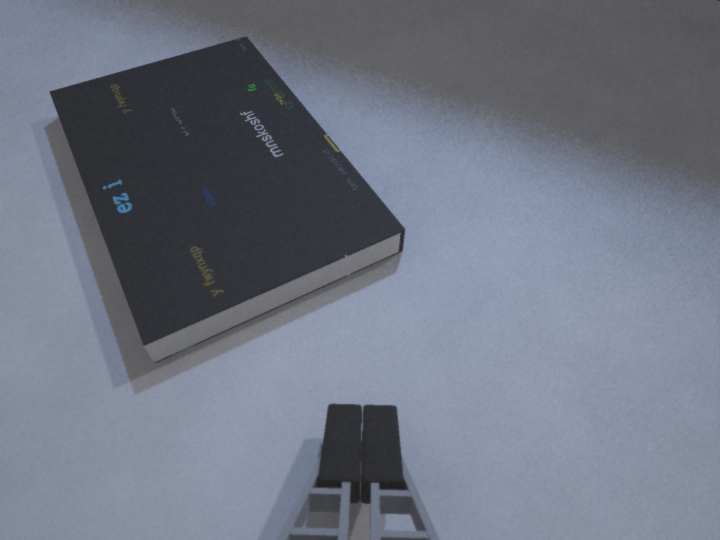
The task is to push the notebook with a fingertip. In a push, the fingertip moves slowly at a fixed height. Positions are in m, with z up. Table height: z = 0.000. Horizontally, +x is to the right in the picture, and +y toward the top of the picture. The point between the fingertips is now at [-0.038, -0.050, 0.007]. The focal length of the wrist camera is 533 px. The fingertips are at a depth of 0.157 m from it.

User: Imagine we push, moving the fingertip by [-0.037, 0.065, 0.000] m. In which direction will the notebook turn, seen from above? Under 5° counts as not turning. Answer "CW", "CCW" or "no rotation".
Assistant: no rotation
